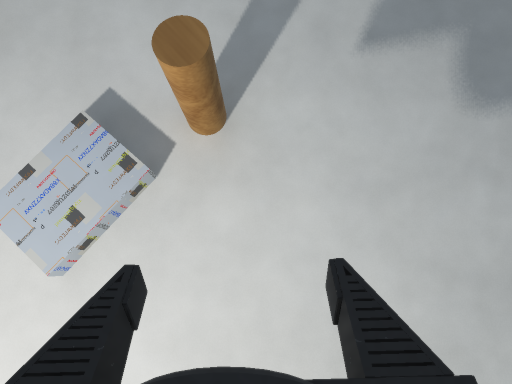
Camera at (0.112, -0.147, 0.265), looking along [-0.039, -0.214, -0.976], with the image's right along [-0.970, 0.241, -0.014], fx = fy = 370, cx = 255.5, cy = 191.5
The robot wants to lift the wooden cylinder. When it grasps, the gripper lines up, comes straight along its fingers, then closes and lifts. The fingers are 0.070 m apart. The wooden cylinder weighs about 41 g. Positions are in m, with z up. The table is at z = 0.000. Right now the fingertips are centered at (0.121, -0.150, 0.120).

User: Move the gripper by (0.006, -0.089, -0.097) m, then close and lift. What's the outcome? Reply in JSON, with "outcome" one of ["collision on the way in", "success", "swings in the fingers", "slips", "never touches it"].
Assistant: {"outcome": "never touches it"}

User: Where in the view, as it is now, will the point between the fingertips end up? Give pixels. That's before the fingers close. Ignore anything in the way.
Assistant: (206, 149)

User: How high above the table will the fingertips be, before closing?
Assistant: 0.024 m

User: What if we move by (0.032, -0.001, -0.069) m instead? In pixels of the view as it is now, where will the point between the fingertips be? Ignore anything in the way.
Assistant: (188, 287)

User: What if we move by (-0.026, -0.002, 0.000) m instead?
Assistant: (299, 252)

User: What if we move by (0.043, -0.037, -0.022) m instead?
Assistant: (128, 218)

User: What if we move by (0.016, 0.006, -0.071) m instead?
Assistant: (218, 292)
